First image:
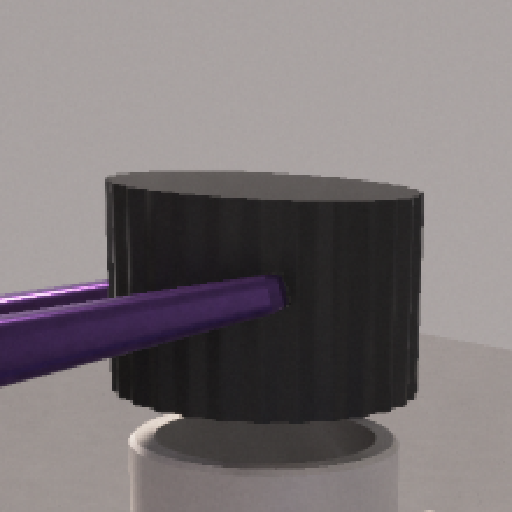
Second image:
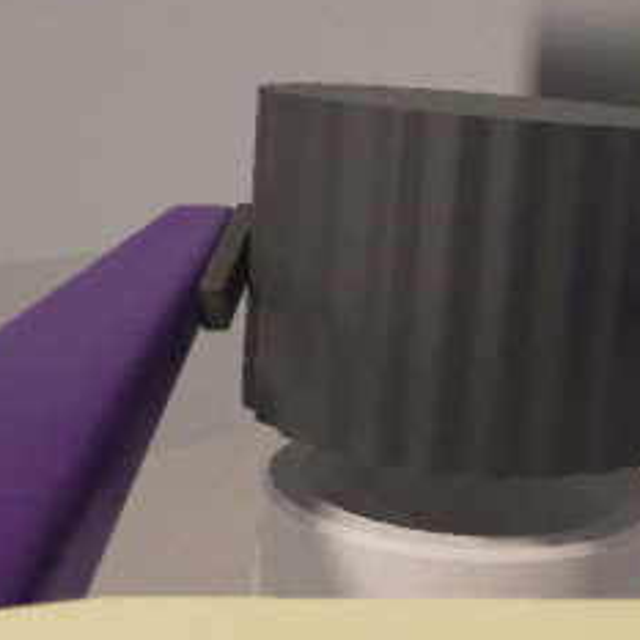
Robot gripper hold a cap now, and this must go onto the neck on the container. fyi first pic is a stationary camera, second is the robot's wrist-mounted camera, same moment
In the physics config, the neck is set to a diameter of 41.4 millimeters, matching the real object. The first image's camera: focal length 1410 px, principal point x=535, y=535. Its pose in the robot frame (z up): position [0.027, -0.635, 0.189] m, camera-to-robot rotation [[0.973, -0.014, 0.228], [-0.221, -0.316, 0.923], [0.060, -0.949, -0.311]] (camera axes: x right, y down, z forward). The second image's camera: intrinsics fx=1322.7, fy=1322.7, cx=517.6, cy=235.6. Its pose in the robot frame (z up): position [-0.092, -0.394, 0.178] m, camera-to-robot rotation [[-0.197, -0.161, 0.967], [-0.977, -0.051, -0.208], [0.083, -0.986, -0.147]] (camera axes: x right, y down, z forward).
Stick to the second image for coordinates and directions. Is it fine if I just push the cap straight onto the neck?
Yes. It's lined up and straight, so push it straight on.
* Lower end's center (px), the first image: x=267, y=387
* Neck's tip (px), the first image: x=266, y=434
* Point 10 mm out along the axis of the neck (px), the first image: x=266, y=371
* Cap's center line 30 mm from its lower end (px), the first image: x=267, y=187
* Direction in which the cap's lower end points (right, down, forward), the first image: [-0.06, 0.95, 0.31]
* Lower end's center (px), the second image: x=471, y=402
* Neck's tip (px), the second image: x=465, y=474
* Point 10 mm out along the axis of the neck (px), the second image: x=472, y=379
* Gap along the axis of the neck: 7.6 mm
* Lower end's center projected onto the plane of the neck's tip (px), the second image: x=465, y=473
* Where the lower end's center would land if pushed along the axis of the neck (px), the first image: x=267, y=434
